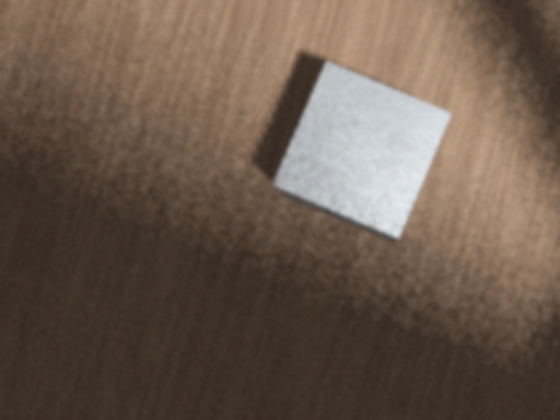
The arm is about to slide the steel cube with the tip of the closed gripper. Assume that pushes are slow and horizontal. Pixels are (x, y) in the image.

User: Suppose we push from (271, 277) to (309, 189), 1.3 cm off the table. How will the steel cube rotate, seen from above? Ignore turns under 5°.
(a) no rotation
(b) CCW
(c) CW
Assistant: c
